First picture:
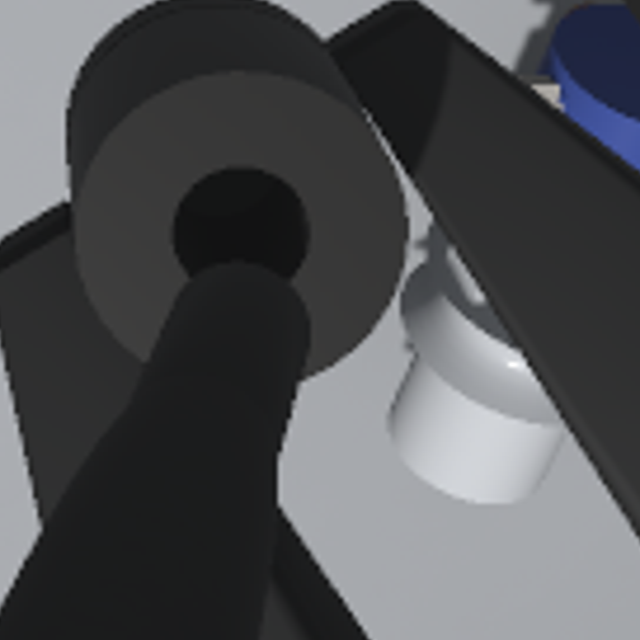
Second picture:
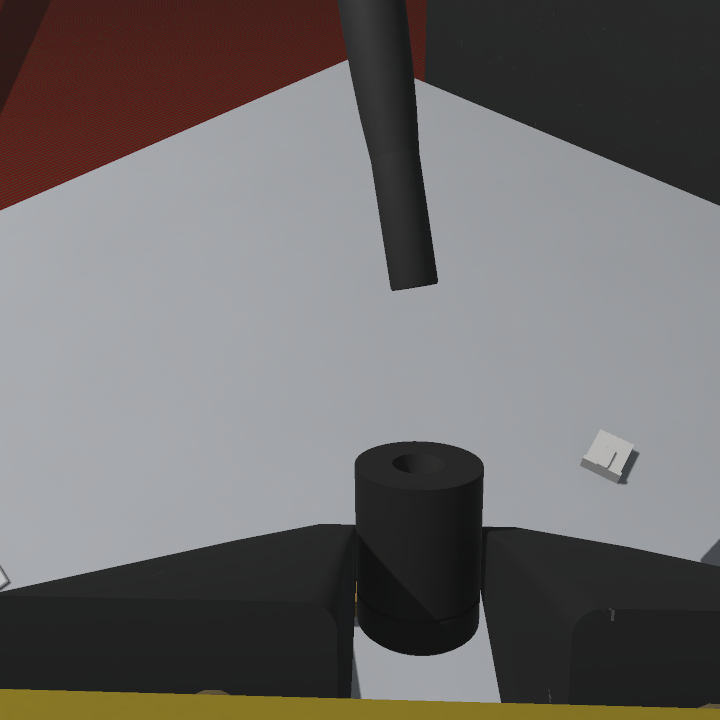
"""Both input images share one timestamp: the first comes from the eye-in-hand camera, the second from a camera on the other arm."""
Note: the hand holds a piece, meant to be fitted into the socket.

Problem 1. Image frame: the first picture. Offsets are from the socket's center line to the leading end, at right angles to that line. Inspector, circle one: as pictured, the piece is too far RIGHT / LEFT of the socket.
Left
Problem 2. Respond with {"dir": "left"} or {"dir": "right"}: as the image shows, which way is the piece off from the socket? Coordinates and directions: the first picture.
{"dir": "left"}
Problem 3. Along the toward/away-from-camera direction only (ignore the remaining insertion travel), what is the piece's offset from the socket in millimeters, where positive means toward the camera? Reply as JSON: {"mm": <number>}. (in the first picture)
{"mm": 2.5}
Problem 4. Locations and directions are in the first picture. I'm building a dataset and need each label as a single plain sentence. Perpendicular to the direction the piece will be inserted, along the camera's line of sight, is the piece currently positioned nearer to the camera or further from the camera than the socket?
It is positioned nearer to the camera.
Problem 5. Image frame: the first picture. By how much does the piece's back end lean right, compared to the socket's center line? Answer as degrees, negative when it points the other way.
-10
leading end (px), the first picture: (240, 328)
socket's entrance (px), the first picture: (241, 233)
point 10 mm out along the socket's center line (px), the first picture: (257, 286)
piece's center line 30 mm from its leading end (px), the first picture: (153, 567)
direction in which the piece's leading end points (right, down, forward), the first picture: [0.26, -0.17, 0.95]
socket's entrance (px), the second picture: (418, 463)
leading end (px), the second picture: (414, 287)
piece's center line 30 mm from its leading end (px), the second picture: (379, 54)
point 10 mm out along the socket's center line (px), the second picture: (419, 392)
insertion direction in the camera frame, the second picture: [0.01, 0.98, 0.22]
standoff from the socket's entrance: 23.8 mm
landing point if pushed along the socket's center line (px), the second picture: (413, 456)
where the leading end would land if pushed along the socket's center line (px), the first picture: (204, 196)
